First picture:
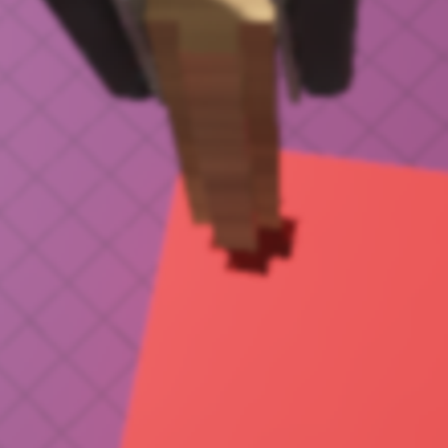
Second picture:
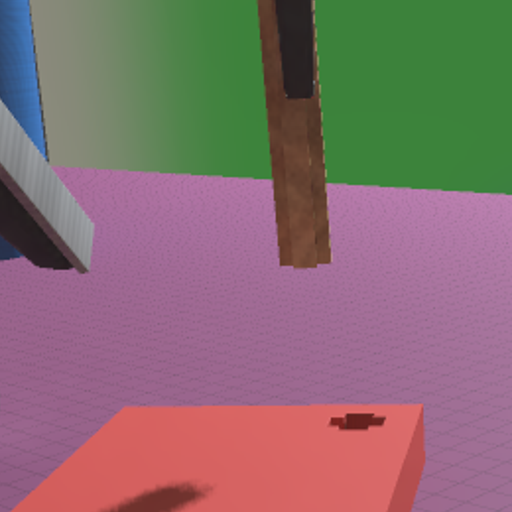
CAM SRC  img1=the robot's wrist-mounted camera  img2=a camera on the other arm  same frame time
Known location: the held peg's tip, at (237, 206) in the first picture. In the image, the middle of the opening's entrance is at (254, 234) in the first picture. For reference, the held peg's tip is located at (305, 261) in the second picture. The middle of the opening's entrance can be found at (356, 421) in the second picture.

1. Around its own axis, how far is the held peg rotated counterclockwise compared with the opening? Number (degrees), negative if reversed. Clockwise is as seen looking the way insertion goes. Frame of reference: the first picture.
8.6
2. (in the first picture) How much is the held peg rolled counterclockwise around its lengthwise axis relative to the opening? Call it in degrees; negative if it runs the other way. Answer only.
8.6
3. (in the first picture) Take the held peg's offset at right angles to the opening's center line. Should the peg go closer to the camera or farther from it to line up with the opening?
Farther
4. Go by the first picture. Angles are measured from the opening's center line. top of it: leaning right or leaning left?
right
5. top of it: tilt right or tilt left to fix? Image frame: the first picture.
left
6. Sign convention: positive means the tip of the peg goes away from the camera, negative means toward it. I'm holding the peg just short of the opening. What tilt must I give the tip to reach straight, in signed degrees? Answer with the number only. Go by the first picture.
-2.0
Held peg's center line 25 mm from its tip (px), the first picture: (226, 124)
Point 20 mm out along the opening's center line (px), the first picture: (237, 184)
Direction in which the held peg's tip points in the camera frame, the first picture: [0.04, 0.27, 0.96]
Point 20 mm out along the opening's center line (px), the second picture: (350, 328)
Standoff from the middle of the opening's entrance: 0.0345 m
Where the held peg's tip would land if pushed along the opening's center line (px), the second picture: (316, 426)
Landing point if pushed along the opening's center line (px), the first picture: (266, 290)
